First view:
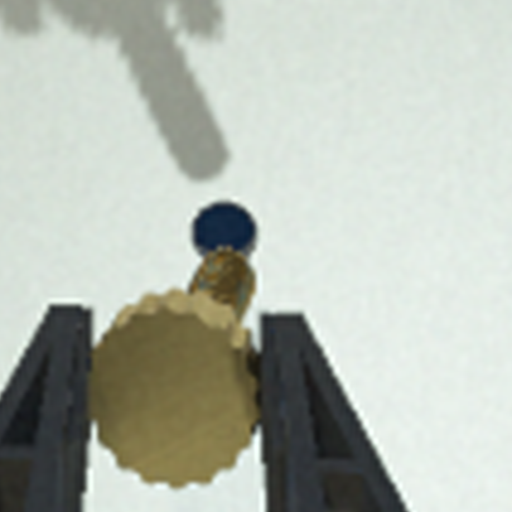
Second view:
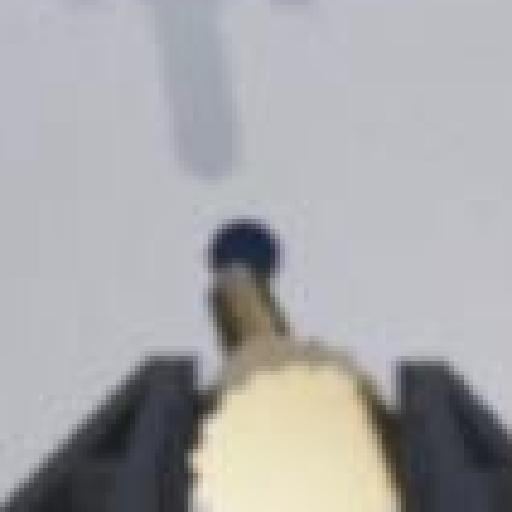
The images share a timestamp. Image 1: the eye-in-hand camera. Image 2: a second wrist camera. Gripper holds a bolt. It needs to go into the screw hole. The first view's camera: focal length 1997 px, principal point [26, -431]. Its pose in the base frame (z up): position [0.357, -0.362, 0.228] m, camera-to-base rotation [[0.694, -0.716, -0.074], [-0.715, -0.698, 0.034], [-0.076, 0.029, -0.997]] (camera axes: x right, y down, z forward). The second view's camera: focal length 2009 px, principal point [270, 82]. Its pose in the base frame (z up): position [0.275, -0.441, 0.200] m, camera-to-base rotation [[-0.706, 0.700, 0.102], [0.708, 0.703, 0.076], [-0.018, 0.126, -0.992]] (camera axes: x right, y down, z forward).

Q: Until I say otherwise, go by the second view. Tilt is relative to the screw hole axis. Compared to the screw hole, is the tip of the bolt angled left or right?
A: Left.
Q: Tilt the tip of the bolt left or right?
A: Right
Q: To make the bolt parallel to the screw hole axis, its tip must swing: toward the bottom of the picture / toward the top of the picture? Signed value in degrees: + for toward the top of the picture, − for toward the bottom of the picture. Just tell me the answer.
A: -6
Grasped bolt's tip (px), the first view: [227, 278]
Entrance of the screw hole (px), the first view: [224, 234]
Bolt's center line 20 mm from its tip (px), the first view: [197, 341]
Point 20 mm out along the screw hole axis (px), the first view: [229, 310]
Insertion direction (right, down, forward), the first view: [0.08, -0.03, 1.00]
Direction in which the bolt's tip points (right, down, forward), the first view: [0.23, 0.07, 0.97]
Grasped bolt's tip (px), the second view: [239, 297]
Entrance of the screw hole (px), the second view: [244, 256]
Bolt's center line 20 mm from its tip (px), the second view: [272, 385]
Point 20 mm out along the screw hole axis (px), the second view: [236, 309]
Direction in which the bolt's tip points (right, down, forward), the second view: [-0.14, -0.22, 0.97]
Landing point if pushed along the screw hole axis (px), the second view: [244, 263]
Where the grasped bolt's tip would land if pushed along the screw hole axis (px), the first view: [224, 228]
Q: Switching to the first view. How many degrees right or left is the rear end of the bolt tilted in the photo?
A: 9° left.
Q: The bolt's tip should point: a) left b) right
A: a
